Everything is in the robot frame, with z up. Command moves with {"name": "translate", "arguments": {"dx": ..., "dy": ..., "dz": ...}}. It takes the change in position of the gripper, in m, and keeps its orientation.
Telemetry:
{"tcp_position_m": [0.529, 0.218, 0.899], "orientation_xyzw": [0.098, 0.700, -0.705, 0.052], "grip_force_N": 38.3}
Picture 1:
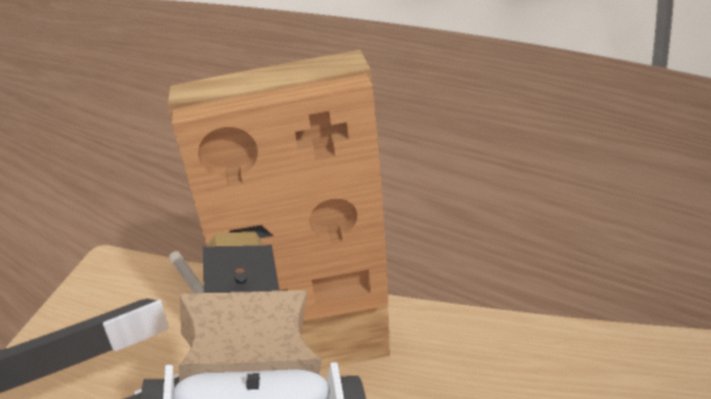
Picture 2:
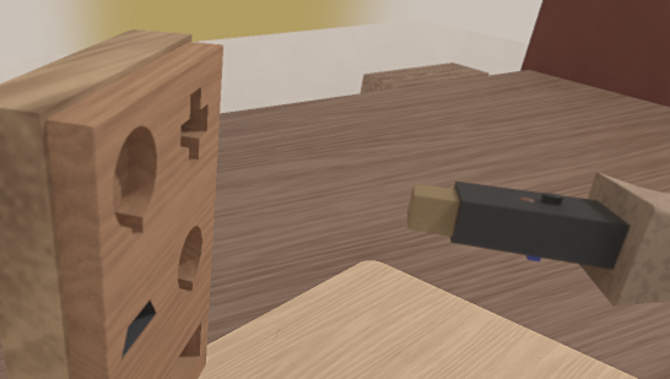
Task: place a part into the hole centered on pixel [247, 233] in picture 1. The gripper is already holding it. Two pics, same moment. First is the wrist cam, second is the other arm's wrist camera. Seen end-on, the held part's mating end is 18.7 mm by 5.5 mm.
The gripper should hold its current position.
{"name": "translate", "arguments": {"dx": 0.000, "dy": 0.000, "dz": 0.000}}
